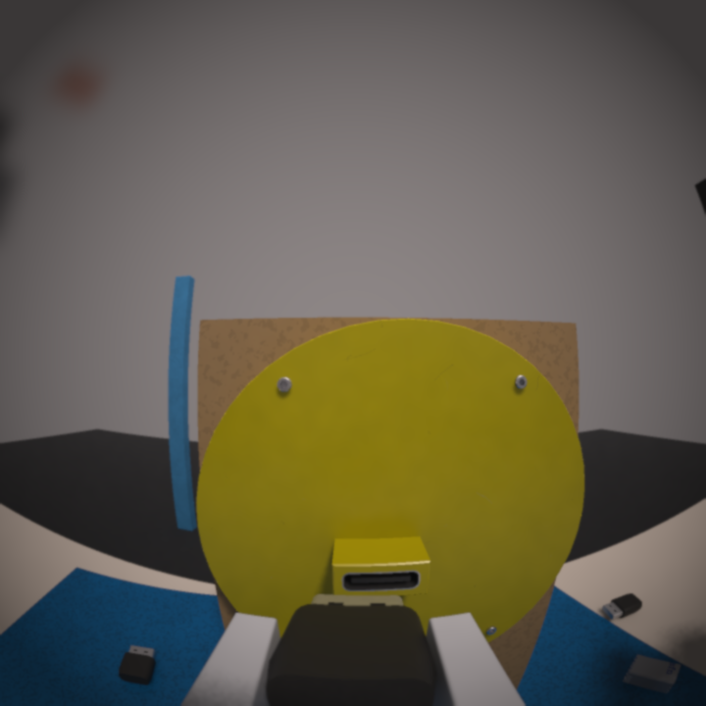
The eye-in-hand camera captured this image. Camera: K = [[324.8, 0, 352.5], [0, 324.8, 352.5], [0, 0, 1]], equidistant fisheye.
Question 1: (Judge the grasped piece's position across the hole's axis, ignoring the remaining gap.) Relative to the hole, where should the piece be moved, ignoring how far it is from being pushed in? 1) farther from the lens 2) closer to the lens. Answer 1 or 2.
1
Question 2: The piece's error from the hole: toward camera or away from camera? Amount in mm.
Toward camera, 4.3 mm.
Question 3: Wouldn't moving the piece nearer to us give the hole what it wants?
No
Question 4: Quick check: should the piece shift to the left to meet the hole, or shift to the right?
It should shift to the right.
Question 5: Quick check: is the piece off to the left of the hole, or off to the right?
It's off to the left.
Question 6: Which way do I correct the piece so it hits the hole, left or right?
right
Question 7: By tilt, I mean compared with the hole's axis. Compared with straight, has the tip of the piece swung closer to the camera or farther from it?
farther
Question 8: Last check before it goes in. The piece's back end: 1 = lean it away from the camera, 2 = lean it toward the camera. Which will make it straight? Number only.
1
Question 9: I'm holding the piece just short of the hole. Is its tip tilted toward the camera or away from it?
Away from the camera.
